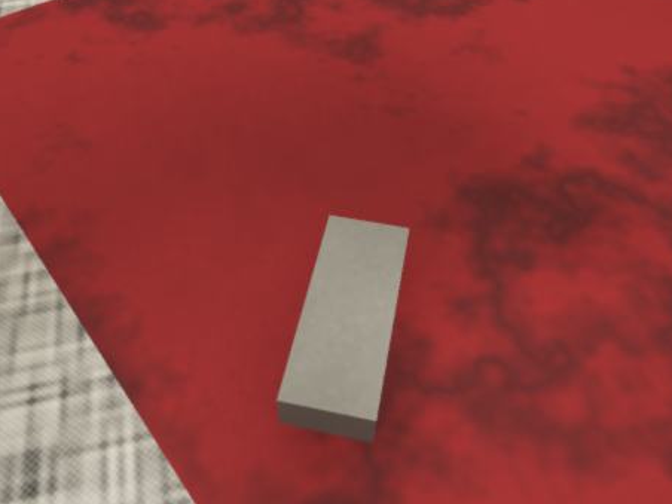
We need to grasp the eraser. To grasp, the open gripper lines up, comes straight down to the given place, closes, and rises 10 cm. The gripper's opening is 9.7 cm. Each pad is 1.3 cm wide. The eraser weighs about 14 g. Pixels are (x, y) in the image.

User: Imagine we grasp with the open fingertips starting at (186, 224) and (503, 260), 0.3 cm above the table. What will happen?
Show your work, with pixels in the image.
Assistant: Way in: clear.
The fingers overlap it by 1.0 cm from their tips.
Width at the pads: 2.3 cm
Once gripped, the pads press on it head-on.
Weight: about 14 g
Center of mass: (349, 318), 2.7 cm horizontally from the middle of where it's gripped
The pads can hold that.
Answer: It's held firmly, and lifts cleanly.
